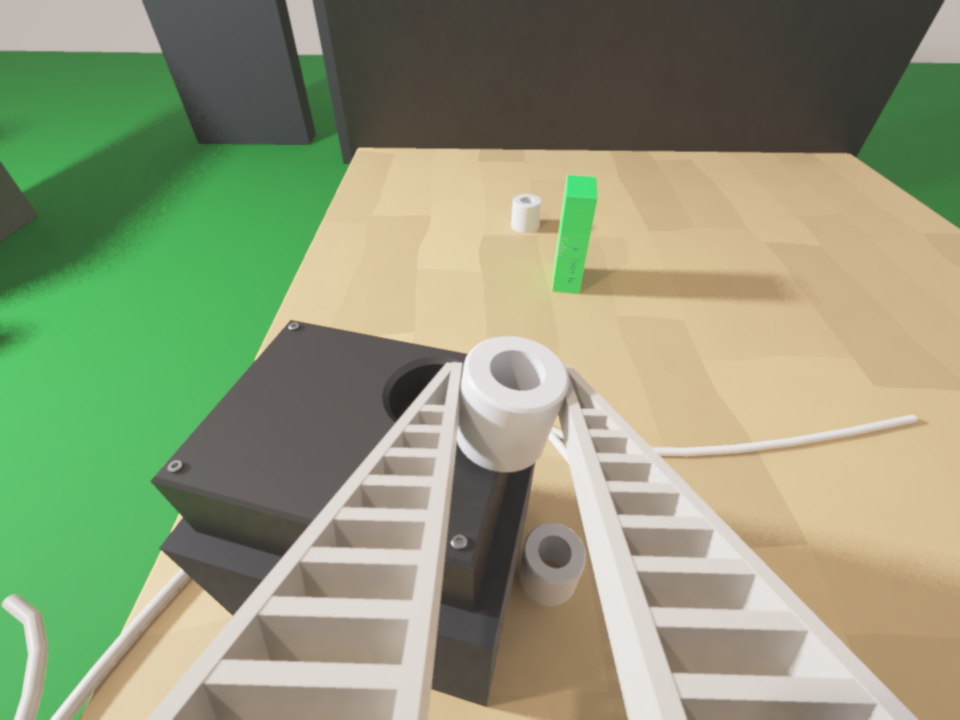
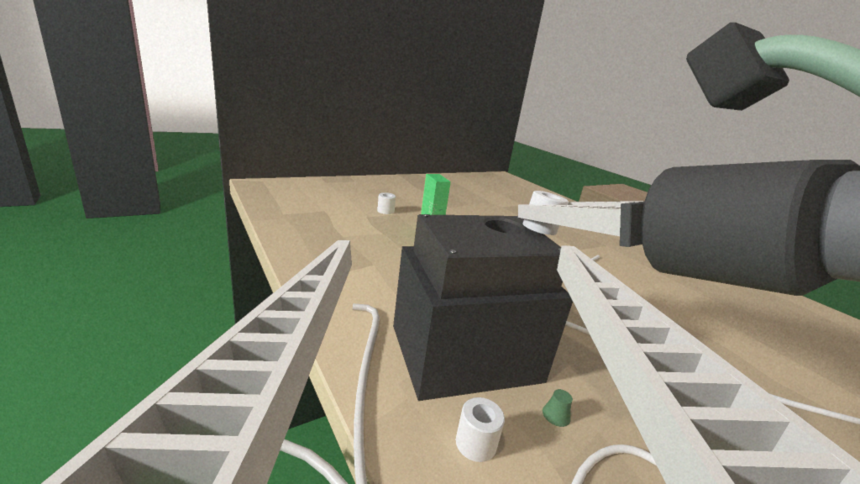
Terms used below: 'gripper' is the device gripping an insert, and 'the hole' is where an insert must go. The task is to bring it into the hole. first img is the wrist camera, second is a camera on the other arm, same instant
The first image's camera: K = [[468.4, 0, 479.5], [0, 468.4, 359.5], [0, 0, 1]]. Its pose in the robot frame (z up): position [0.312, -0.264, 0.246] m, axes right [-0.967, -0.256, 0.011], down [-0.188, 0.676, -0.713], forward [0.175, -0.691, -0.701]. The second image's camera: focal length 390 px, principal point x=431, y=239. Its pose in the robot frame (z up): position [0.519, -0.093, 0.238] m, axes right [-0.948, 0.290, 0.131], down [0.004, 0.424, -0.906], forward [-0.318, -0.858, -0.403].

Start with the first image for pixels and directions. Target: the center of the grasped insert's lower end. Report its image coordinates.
x=500, y=432
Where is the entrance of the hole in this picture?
x=433, y=392
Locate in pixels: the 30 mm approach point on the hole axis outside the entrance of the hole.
x=428, y=327
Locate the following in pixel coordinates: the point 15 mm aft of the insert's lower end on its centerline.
x=508, y=401
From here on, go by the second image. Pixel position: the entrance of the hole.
x=504, y=225
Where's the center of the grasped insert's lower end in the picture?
x=539, y=228
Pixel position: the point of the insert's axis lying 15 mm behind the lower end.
x=545, y=211
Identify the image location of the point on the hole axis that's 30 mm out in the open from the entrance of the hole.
x=511, y=191
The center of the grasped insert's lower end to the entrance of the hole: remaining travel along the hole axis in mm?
2.7 mm
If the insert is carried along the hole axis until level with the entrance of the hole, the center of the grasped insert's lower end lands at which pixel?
x=538, y=231
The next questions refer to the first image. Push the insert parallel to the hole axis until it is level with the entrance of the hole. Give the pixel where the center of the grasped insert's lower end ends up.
x=500, y=437
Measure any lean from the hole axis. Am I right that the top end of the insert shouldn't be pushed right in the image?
Yes
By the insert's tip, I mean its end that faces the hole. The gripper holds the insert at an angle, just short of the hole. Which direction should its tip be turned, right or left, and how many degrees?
Right, 7 degrees
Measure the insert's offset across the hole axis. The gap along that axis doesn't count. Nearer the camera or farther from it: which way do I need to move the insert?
Farther from it.
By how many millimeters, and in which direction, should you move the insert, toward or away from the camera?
19.9 mm away from the camera
